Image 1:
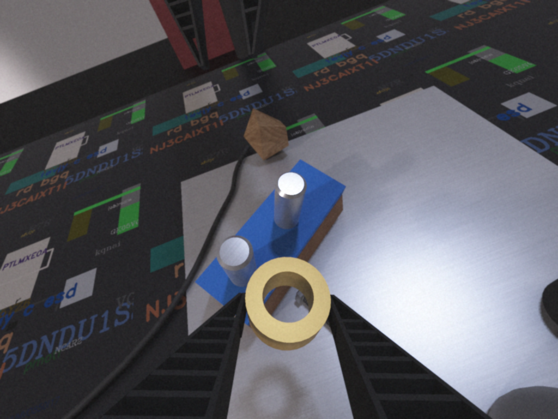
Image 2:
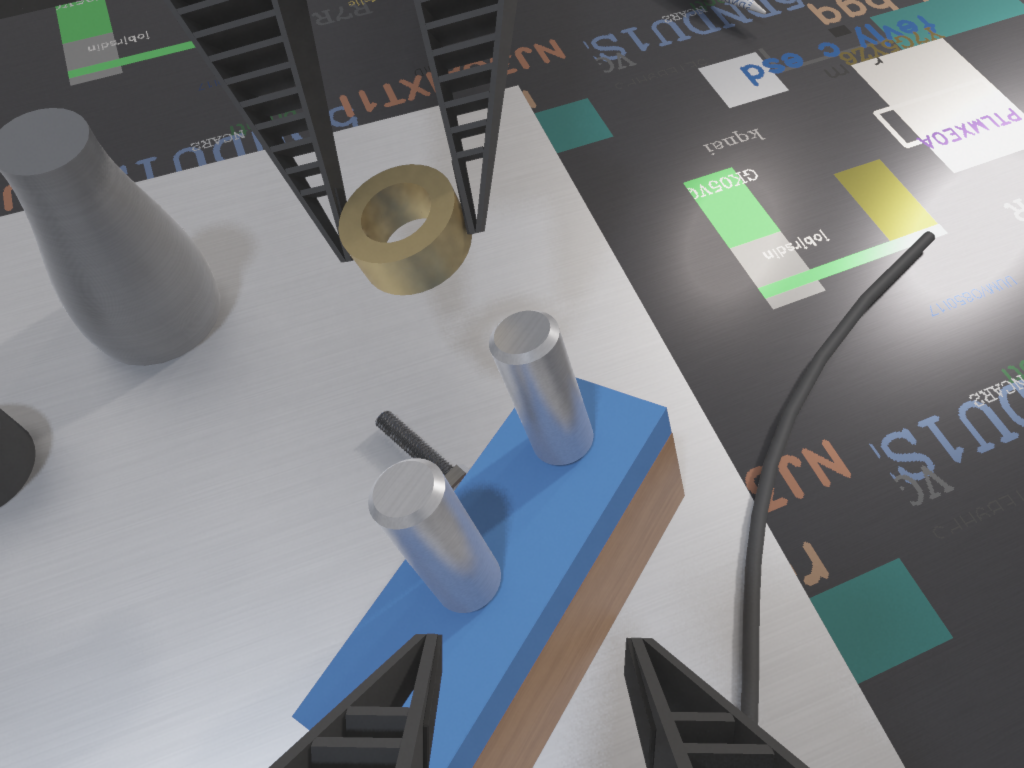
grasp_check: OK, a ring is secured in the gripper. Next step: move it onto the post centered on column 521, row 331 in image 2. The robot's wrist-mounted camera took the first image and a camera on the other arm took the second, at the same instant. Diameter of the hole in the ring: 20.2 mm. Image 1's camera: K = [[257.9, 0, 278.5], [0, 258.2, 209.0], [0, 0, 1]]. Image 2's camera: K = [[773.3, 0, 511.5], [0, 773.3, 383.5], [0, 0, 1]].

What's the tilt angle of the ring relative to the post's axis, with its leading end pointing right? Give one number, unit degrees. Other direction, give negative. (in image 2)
3.7
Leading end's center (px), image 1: (285,307)
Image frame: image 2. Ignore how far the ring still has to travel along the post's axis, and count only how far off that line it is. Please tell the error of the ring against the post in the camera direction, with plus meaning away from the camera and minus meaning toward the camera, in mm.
+35.4 mm
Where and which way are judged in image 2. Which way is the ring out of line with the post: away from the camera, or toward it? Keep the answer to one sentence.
It is out of line away from the camera.
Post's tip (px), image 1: (234,251)
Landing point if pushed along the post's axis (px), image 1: (284,310)
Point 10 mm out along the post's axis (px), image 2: (511,305)
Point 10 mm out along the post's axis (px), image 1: (231,245)
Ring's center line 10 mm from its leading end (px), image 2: (403,224)
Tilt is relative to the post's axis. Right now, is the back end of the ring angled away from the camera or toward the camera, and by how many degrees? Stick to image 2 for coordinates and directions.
Toward the camera, 11.1 degrees
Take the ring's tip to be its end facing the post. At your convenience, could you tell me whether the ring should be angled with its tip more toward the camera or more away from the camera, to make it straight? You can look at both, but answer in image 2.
Toward
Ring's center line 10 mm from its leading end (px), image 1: (287,300)
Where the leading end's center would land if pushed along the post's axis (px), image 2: (432,279)
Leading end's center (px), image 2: (416,246)
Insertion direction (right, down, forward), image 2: [0.27, 0.62, 0.74]
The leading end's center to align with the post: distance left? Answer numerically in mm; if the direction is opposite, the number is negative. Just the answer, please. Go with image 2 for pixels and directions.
-17.3
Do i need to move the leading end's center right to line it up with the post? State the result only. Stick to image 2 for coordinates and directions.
Yes
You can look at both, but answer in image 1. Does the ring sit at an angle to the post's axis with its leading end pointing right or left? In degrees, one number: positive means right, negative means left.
-0.6
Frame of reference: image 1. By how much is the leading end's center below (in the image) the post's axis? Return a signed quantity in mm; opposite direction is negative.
29.3
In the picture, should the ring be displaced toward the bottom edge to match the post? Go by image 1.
No
